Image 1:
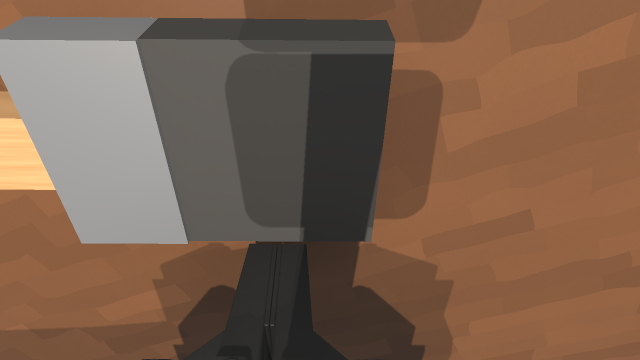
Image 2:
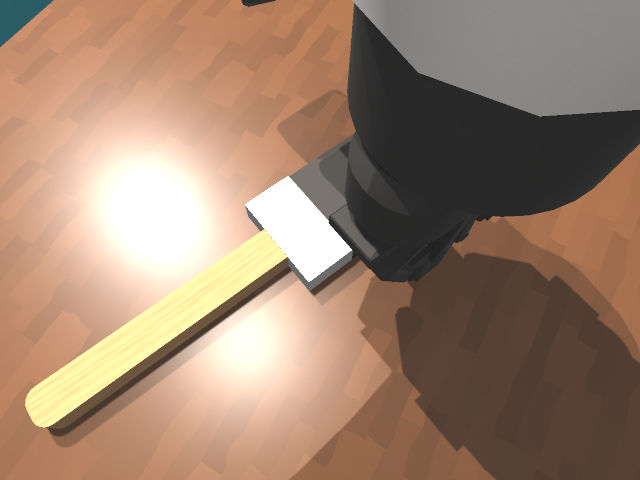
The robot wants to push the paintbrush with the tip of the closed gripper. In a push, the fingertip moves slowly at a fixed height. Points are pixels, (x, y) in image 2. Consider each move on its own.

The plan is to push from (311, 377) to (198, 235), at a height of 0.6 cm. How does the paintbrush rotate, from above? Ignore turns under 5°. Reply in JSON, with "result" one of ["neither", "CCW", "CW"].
{"result": "CW"}

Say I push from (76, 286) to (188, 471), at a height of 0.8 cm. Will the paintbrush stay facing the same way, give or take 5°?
No

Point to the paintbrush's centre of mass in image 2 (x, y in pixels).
(271, 251)

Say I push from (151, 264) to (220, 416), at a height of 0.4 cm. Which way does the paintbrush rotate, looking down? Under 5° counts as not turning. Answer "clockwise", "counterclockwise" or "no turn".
counterclockwise

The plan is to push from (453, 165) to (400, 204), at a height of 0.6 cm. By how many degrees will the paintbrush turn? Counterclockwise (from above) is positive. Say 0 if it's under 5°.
0

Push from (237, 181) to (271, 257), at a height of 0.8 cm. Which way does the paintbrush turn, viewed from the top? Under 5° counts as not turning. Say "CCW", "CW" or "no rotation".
no rotation

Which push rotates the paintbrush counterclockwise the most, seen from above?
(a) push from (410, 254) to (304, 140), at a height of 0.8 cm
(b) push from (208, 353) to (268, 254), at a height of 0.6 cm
(a)

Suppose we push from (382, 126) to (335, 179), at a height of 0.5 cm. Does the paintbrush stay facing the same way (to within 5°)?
Yes

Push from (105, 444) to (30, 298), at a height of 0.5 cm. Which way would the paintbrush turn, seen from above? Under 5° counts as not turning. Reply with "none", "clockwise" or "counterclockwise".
clockwise

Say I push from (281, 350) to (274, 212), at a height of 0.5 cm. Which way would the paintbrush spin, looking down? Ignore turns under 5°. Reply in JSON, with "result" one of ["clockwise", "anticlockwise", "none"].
{"result": "none"}
